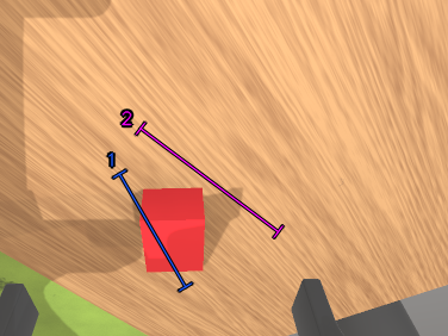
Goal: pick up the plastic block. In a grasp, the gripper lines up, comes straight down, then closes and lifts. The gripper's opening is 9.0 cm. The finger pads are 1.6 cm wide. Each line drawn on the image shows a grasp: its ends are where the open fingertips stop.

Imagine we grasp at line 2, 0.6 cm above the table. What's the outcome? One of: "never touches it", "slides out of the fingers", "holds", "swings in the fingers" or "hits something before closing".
slides out of the fingers
